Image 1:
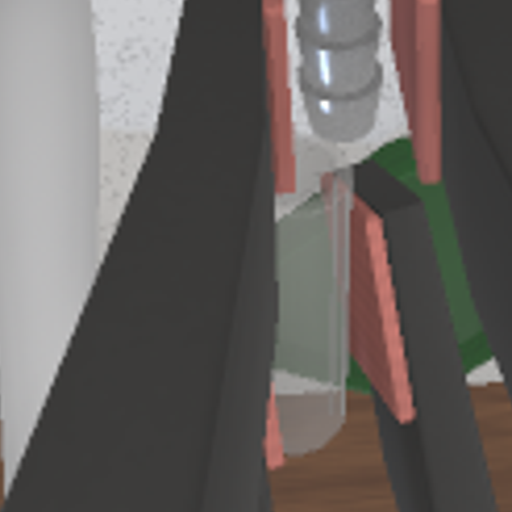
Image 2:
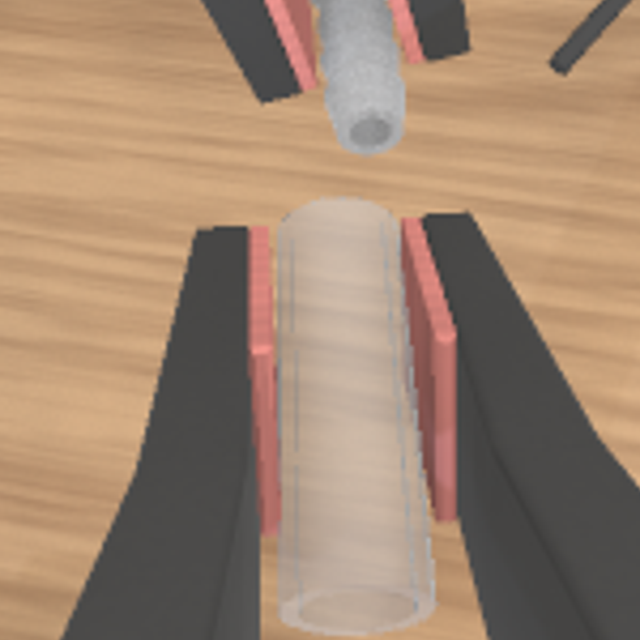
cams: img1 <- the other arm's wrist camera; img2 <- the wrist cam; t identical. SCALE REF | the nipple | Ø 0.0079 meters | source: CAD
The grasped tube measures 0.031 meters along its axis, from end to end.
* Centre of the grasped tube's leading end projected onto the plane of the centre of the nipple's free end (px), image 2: [331, 165]
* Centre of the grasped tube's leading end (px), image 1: [295, 170]
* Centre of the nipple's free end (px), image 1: [342, 119]
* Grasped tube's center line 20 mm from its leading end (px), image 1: [295, 324]
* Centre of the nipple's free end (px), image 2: [370, 132]

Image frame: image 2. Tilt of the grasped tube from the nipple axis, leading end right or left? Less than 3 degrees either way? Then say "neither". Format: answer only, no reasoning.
neither

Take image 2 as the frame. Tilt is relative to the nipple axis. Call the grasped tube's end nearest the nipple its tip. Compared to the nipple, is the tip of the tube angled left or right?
Right.
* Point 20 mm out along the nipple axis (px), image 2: [396, 319]
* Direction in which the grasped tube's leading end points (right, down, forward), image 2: [-0.04, -0.71, 0.70]
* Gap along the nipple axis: 8 mm
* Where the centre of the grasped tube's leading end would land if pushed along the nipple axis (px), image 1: [291, 101]

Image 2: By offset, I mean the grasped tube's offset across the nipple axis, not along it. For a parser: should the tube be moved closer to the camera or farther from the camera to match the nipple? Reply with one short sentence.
It should be moved closer to the camera.

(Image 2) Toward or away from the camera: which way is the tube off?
Away from the camera
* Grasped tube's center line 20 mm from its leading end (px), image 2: [349, 451]

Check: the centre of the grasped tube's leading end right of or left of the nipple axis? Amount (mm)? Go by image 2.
4 mm left

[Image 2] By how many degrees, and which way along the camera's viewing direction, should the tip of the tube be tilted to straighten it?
3° away from the camera

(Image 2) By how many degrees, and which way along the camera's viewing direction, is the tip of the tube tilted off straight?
3° toward the camera
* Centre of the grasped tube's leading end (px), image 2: [338, 231]
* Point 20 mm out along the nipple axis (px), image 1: [349, 293]
